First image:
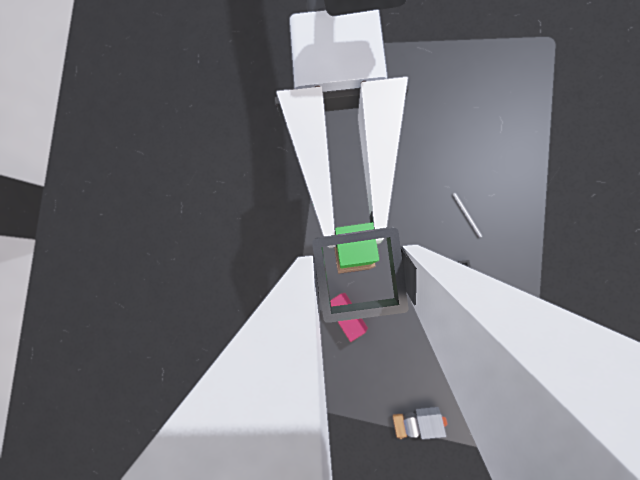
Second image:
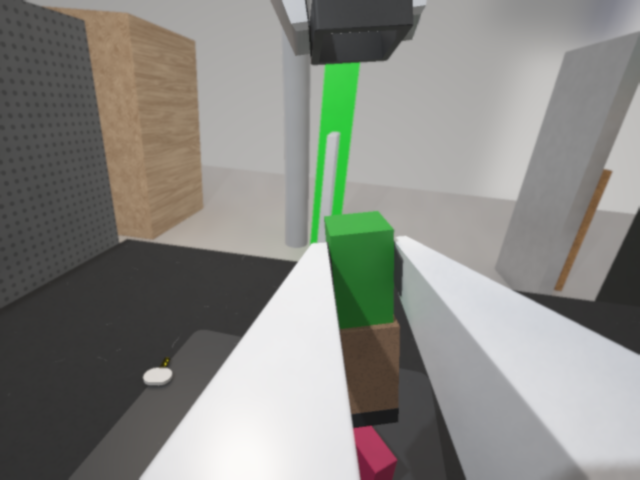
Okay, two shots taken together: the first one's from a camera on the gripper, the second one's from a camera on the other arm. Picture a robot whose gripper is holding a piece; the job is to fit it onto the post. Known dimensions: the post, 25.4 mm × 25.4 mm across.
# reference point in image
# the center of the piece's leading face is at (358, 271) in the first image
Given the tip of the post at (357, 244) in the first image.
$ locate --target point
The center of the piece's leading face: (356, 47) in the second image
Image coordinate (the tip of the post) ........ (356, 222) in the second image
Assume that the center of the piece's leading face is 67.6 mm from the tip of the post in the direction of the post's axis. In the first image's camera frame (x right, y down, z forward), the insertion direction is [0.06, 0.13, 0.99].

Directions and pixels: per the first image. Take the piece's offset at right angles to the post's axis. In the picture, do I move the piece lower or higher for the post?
Move it higher in the picture.
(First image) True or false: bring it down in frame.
False
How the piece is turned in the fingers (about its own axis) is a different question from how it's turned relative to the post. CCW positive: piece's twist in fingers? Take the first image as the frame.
+2°
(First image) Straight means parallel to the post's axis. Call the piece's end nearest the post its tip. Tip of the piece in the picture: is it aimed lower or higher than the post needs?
higher
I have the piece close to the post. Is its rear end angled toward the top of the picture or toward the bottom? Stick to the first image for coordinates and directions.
Bottom
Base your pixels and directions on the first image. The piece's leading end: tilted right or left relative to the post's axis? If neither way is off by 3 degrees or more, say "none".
none
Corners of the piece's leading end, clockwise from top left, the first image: (313, 237), (392, 226), (403, 304), (324, 314)
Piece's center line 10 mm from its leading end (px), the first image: (360, 275)
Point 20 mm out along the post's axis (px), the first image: (358, 240)
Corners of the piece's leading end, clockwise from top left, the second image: (314, 30), (415, 24), (387, 61), (310, 65)
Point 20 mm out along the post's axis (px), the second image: (354, 175)
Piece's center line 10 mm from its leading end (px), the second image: (354, 20)
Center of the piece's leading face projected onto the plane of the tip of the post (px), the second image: (361, 207)
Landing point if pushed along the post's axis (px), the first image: (352, 274)
